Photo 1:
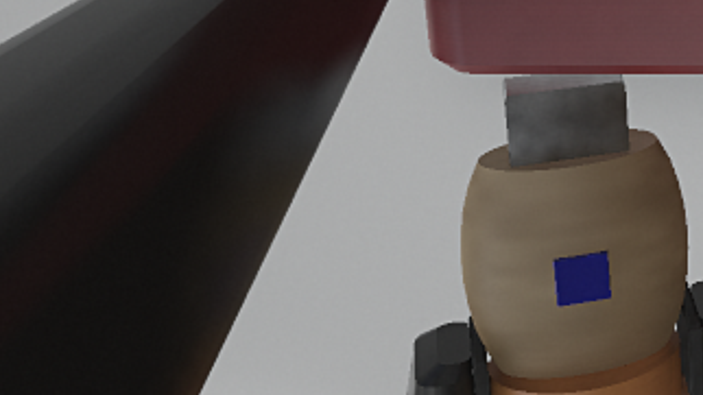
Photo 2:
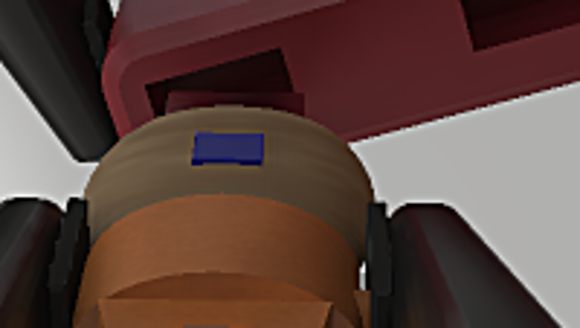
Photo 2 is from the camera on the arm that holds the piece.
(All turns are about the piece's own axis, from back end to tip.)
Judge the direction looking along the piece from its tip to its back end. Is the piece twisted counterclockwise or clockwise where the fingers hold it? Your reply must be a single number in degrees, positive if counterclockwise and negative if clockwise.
0

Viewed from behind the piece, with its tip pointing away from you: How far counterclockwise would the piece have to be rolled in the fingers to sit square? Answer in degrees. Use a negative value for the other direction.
0

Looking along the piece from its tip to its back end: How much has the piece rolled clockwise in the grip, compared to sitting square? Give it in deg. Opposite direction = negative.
0
